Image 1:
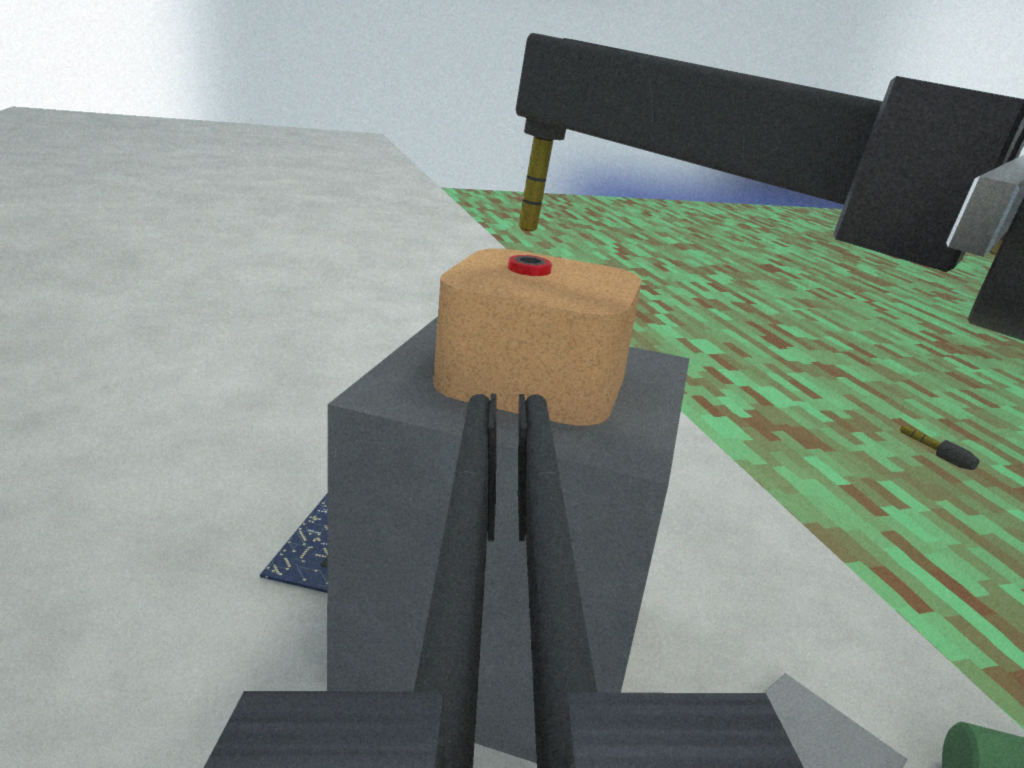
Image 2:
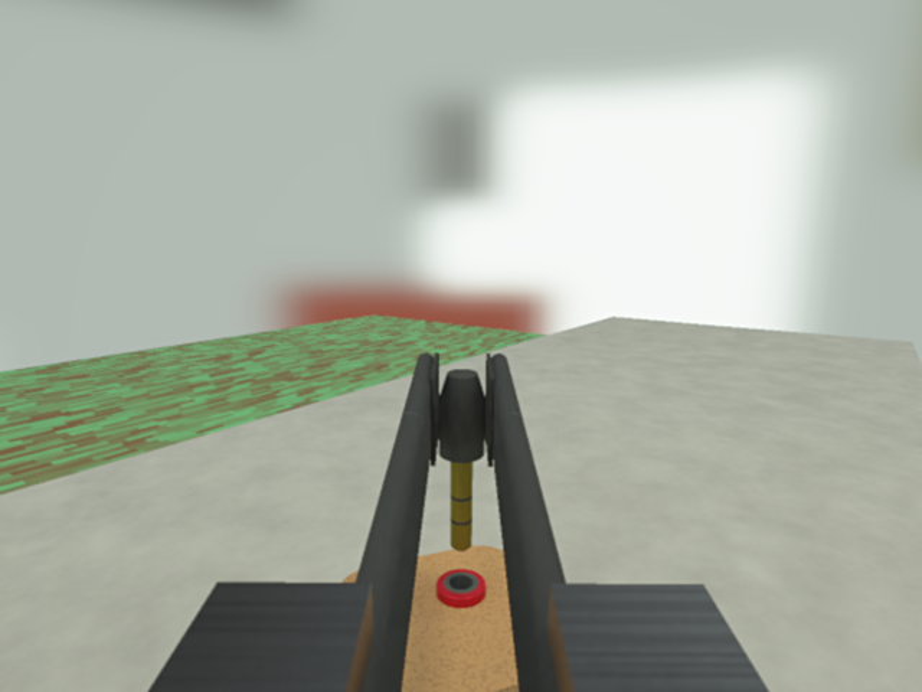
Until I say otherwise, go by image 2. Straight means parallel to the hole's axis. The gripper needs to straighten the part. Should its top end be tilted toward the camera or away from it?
away
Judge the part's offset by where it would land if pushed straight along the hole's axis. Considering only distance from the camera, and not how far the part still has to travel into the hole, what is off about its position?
It is too far from the camera
